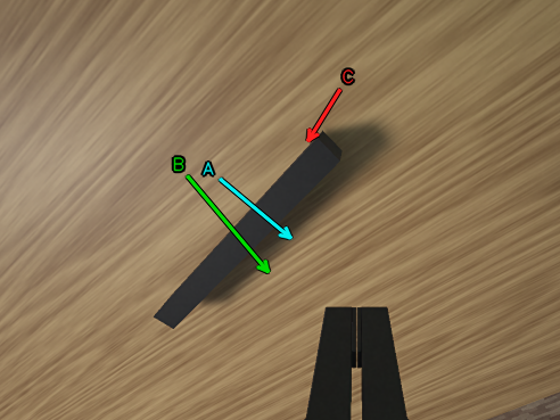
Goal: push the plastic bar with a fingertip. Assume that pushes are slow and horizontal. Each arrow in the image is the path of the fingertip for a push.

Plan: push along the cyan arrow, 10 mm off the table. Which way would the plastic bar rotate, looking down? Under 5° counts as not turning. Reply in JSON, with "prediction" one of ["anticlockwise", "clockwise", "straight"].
{"prediction": "clockwise"}
